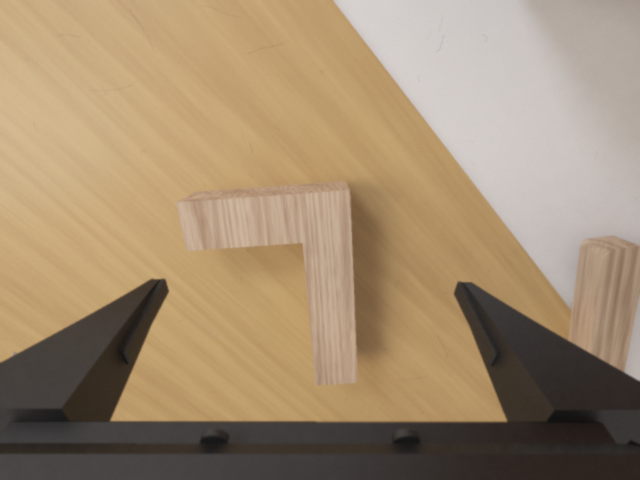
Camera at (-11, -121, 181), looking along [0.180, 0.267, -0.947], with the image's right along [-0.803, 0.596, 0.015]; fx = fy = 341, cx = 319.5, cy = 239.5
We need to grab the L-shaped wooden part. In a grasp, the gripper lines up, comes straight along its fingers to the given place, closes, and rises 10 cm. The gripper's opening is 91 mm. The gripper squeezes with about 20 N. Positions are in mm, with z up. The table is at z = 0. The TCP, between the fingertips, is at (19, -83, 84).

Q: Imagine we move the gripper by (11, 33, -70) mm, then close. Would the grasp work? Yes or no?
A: Yes

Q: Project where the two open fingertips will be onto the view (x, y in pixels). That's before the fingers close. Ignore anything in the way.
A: (249, 282) and (417, 284)

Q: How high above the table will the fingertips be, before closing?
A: 14 mm

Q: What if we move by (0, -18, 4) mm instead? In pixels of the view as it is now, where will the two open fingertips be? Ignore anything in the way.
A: (116, 245) and (430, 249)

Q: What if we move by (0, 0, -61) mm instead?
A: (220, 227) and (407, 230)
